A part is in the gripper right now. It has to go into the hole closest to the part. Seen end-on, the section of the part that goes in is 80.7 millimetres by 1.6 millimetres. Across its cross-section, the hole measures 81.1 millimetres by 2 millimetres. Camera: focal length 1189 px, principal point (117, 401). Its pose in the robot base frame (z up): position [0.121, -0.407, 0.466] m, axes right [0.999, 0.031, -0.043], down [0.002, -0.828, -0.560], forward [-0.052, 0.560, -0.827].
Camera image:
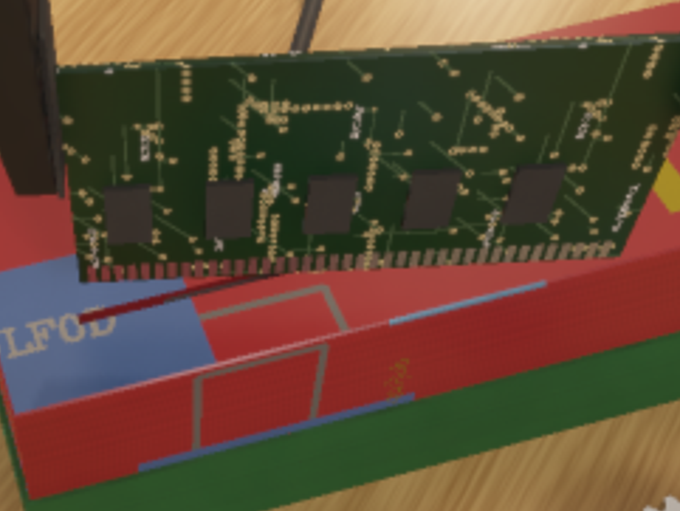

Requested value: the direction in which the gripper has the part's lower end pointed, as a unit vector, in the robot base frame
[0.01, 0.02, -1.00]
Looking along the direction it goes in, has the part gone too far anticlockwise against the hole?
No
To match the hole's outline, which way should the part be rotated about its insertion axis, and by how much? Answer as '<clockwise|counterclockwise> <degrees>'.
counterclockwise 14
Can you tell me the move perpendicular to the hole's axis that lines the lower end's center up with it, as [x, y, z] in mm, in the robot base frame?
[-2.2, 7.7, 0.0]
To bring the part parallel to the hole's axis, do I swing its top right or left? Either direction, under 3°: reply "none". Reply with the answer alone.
none
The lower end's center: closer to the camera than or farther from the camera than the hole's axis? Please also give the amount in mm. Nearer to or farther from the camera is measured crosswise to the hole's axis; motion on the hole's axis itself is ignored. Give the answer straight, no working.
7.1 mm closer
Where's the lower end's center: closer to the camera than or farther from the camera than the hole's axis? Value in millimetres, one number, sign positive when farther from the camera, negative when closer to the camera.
-7.1
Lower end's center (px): (347, 267)
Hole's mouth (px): (324, 259)
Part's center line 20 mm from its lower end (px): (363, 173)
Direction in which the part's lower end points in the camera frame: [0.05, 0.55, 0.84]
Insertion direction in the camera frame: [0.04, 0.56, 0.83]
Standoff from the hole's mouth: 7.2 mm
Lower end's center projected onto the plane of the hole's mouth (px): (341, 297)
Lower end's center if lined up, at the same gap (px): (328, 229)
